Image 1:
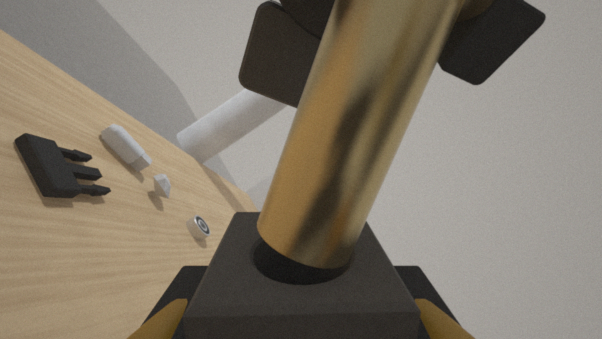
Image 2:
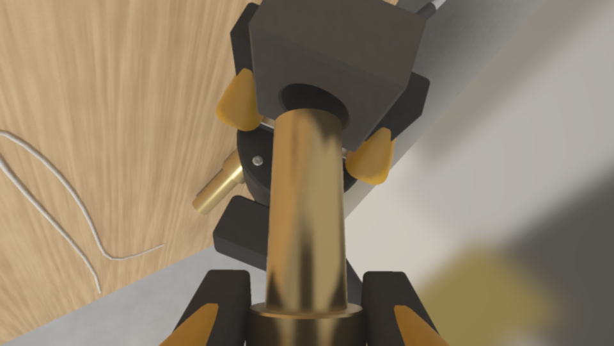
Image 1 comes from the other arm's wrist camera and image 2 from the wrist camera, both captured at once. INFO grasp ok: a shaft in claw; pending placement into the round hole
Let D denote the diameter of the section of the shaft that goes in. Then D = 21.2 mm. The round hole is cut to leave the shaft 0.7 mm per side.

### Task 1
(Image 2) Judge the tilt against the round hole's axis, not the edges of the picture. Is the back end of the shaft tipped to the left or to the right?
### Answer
right
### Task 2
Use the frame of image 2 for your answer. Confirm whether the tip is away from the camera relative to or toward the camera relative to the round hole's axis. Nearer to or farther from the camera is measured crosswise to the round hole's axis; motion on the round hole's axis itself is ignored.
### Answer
away
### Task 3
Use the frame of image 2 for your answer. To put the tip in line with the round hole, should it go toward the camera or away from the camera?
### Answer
toward
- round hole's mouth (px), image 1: (302, 250)
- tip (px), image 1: (303, 236)
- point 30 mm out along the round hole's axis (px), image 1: (302, 118)
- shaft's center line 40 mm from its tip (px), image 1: (376, 52)
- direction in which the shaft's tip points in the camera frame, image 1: [-0.34, 0.92, 0.21]
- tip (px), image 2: (307, 126)
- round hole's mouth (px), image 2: (313, 110)
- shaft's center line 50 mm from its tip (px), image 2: (306, 299)
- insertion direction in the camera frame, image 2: [0.35, -0.88, 0.32]
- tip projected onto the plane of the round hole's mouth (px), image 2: (313, 114)
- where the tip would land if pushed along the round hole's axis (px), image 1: (303, 255)
